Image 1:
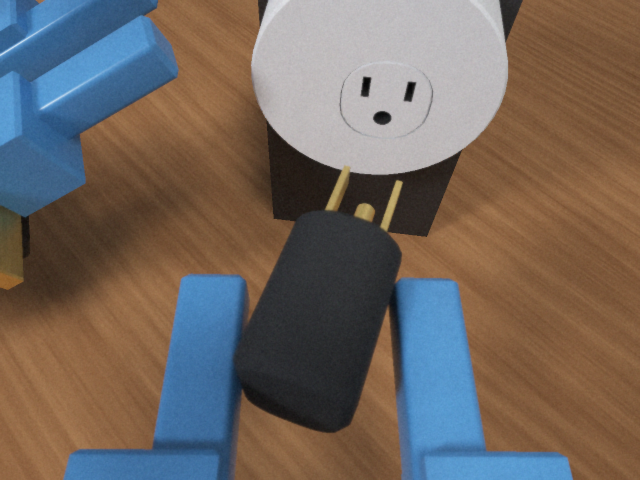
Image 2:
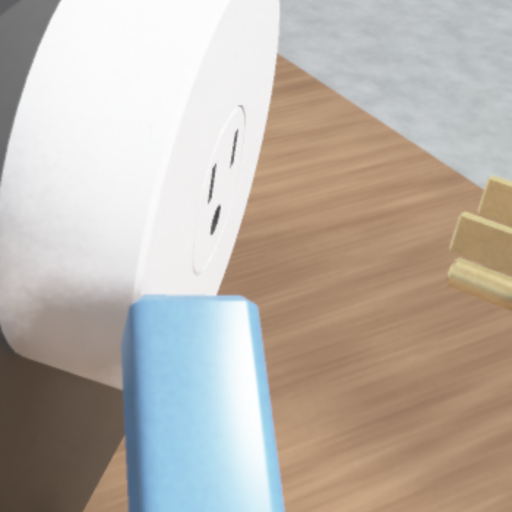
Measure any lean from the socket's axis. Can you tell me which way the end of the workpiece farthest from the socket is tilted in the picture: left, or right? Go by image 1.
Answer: Left
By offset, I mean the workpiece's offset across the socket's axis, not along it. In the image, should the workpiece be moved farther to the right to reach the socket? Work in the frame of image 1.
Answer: Yes
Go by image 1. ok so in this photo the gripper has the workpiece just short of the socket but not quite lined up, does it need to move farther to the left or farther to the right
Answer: farther to the right
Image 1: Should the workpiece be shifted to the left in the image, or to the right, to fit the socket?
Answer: It should be shifted to the right.
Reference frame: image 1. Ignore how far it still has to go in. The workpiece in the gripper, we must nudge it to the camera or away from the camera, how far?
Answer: Away from the camera, 4.4 mm.
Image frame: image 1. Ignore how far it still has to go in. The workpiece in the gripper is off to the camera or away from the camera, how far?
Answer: To the camera, 4.4 mm.
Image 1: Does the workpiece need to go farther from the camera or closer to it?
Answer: Farther from the camera, by 4.4 mm.
